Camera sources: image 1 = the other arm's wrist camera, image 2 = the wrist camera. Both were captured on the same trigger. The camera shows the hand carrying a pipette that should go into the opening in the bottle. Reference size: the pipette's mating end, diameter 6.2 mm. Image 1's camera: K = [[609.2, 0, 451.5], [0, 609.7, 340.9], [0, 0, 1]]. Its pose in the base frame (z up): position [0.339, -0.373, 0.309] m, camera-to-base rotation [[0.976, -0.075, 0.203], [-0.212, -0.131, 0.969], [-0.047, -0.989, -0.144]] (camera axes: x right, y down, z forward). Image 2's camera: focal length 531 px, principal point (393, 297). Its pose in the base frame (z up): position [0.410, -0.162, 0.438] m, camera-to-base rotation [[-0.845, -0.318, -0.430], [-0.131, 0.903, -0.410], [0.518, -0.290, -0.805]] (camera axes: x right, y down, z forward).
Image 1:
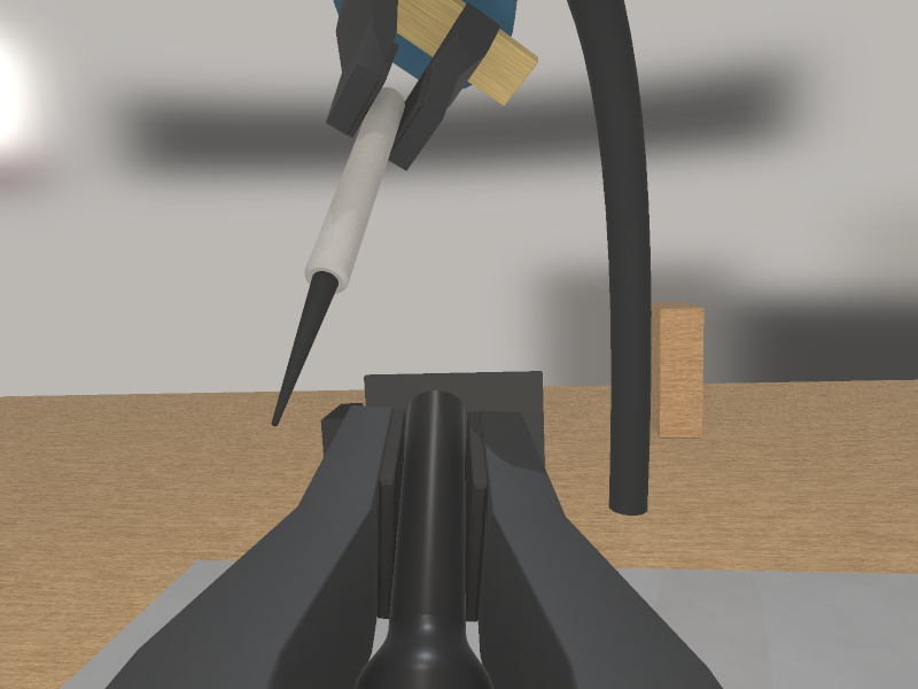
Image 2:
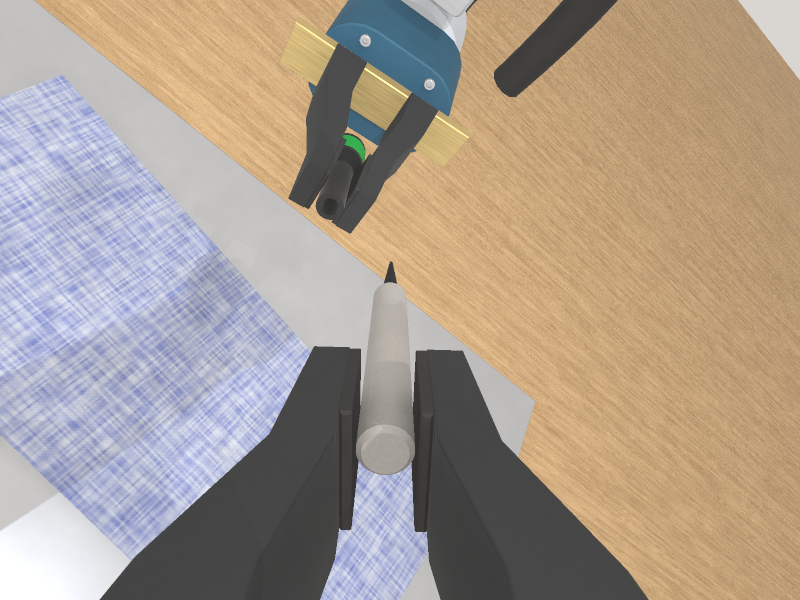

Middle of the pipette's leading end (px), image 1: (274, 424)
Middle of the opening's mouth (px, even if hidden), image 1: (436, 410)
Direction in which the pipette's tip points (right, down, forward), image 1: [-0.12, 0.76, -0.63]
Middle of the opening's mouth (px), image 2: (329, 206)
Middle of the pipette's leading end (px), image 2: (391, 263)
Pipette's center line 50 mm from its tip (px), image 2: (389, 309)
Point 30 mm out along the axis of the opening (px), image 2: (318, 242)
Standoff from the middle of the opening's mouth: 1.2 mm
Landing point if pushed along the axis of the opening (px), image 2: (391, 261)
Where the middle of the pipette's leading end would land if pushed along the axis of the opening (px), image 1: (272, 429)
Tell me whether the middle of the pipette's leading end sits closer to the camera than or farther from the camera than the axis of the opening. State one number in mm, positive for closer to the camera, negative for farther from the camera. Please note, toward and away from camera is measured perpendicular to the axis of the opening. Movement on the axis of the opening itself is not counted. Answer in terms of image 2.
-17.9
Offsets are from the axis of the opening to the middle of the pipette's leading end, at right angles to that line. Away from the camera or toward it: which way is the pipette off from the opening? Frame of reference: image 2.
away
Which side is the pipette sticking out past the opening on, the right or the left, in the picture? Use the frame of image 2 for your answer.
right
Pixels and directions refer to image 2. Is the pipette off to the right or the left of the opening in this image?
The right
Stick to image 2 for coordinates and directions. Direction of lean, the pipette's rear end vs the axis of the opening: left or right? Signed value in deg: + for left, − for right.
1
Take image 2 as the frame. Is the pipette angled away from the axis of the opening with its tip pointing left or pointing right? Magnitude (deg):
Right, 1°
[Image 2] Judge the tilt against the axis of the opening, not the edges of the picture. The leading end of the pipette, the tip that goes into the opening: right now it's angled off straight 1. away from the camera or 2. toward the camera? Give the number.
1
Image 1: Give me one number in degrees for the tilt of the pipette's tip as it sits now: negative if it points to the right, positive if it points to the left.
+4°
